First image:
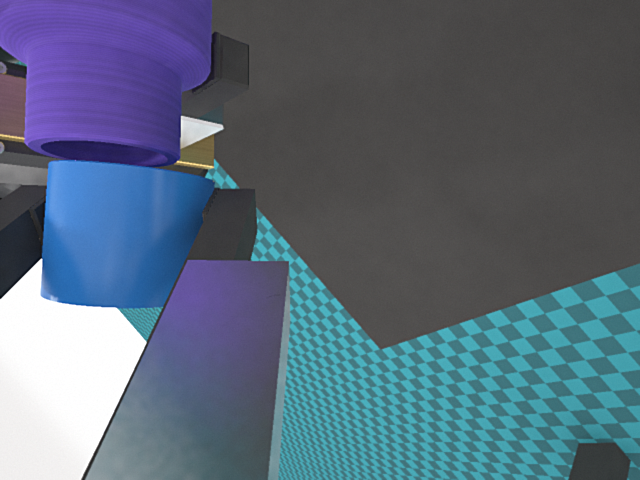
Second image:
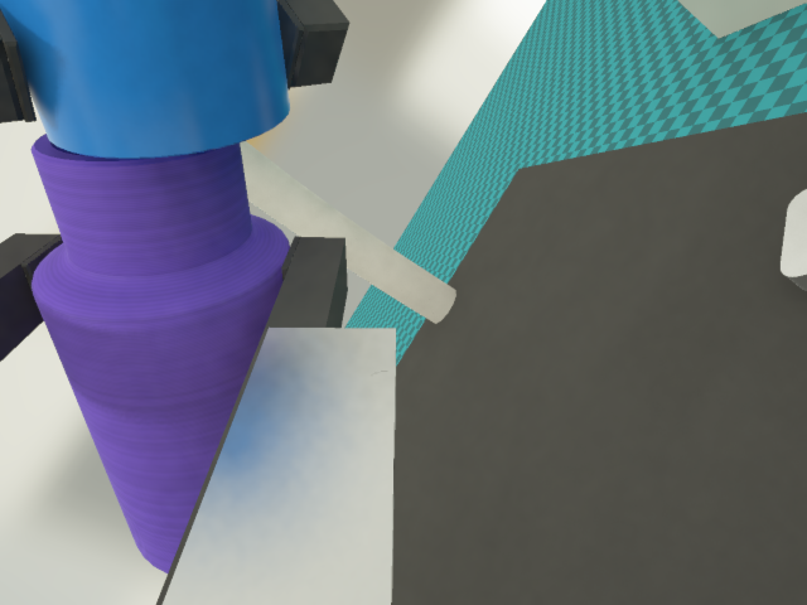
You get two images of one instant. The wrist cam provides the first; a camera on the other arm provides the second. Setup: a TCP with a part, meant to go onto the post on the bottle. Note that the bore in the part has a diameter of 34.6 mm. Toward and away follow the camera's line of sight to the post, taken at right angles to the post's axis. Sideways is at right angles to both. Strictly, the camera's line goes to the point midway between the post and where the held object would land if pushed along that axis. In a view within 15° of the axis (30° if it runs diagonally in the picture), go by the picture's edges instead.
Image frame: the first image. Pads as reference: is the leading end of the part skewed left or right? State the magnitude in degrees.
4 degrees right
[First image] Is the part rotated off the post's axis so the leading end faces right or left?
Right
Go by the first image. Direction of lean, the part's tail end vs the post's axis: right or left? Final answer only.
Left
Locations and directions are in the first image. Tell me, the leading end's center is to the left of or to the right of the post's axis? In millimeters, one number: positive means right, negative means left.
6.8
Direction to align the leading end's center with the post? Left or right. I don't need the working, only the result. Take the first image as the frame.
Left
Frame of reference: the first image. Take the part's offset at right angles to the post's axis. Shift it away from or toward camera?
Toward
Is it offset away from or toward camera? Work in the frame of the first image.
Away
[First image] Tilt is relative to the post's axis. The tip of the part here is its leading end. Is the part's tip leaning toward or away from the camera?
It's leaning toward the camera.
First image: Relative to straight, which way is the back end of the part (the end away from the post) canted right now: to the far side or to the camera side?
Far side
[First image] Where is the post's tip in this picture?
[107, 154]
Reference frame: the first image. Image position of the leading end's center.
[137, 173]
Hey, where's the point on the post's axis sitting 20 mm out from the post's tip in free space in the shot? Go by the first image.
[105, 237]
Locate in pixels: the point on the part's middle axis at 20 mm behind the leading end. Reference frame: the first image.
[132, 251]
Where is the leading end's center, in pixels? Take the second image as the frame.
[175, 116]
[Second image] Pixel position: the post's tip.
[139, 133]
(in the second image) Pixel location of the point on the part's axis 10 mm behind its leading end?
[159, 53]
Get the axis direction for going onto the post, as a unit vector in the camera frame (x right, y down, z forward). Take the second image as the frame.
[-0.02, 0.85, 0.53]
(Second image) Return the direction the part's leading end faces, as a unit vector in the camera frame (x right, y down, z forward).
[0.00, 0.80, 0.59]
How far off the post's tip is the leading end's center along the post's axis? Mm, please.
3.4 mm
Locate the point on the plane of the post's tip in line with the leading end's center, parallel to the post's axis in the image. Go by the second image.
[180, 136]
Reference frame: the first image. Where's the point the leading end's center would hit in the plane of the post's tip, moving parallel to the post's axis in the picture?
[138, 160]
